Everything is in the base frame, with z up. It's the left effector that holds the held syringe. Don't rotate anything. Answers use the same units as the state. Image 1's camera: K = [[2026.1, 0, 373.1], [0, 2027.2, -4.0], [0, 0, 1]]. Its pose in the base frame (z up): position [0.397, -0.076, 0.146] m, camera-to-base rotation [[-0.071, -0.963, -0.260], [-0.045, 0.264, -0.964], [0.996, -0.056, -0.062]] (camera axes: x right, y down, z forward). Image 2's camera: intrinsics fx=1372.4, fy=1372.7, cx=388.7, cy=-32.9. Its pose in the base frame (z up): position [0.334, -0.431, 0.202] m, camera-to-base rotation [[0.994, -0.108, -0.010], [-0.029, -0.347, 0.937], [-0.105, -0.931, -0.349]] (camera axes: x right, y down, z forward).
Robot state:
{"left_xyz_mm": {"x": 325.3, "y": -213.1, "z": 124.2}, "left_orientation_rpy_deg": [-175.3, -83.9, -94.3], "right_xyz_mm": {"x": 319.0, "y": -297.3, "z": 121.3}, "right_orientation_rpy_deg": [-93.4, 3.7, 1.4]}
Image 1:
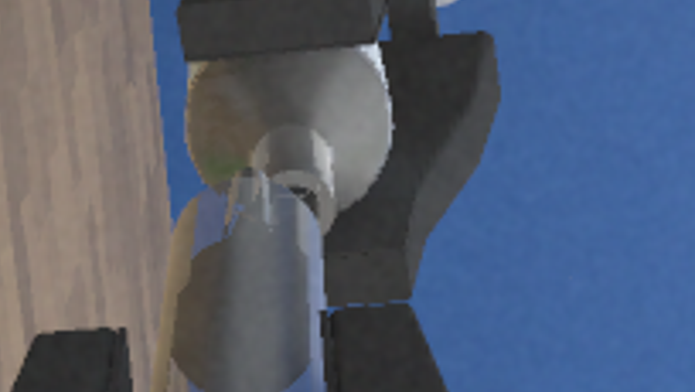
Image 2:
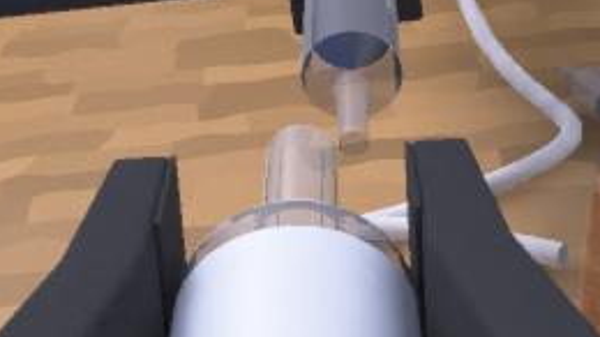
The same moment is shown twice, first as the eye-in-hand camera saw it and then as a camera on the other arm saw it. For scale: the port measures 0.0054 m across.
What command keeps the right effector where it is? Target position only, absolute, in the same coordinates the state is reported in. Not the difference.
{"x": 319.0, "y": -297.3, "z": 121.3}
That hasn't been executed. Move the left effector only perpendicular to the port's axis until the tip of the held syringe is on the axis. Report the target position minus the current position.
{"x": -6.0, "y": -0.5, "z": 4.3}
